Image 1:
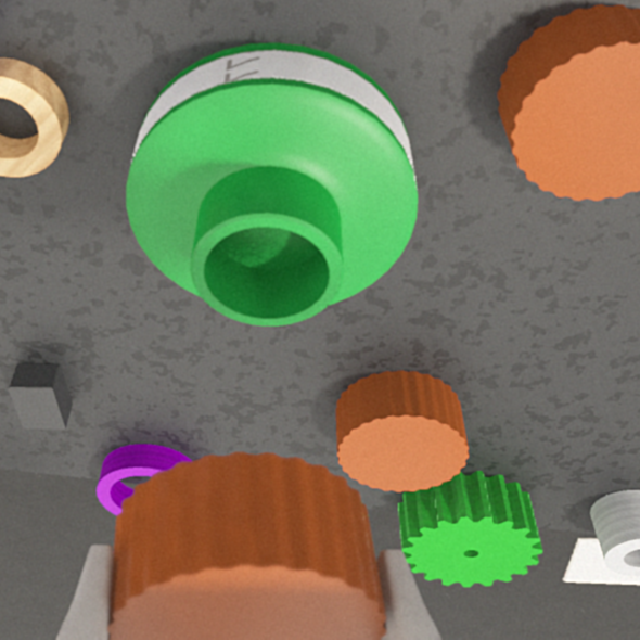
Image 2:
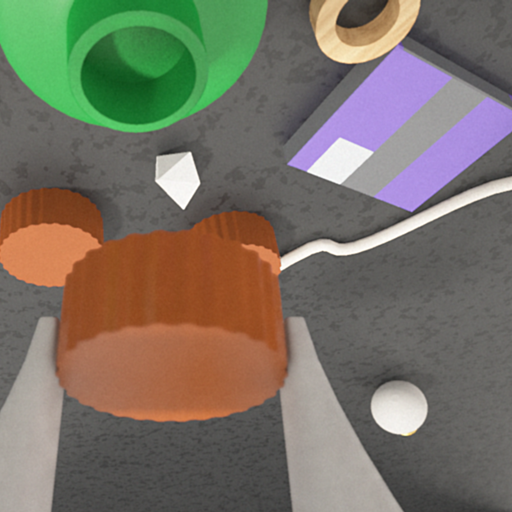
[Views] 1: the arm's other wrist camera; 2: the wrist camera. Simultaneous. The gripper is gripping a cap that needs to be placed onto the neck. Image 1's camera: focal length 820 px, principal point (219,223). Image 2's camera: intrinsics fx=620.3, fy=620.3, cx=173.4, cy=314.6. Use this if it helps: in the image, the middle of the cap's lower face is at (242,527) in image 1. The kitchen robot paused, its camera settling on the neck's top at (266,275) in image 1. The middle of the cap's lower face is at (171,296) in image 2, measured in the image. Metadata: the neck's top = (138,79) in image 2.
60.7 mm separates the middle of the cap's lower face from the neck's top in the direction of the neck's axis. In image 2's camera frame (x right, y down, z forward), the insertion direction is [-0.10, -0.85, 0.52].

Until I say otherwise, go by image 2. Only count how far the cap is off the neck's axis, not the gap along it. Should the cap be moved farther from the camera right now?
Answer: No
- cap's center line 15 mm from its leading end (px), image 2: (171,368)
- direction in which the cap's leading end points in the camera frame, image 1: [-0.02, -0.63, 0.78]
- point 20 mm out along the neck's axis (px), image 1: (262,344)
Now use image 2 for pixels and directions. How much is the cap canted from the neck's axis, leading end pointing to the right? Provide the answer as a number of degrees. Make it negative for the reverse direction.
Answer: +6
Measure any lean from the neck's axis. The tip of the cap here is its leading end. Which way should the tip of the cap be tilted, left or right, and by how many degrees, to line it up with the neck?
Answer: Left, 6 degrees
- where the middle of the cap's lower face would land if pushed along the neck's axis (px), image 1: (258,268)
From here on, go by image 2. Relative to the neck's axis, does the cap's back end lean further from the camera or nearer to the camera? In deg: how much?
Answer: further, 1°
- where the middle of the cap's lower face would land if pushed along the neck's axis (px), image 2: (146,84)
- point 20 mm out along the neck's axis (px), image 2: (145,138)
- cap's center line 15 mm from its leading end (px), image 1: (246,622)
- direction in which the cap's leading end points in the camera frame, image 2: [0.00, -0.86, 0.50]
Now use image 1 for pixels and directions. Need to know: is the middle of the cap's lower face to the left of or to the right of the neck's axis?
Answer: left
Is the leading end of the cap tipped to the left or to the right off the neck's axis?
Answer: left
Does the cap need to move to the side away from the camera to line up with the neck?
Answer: Yes
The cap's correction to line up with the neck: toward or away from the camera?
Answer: Away
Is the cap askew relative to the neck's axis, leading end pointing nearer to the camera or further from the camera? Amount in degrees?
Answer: further, 1°
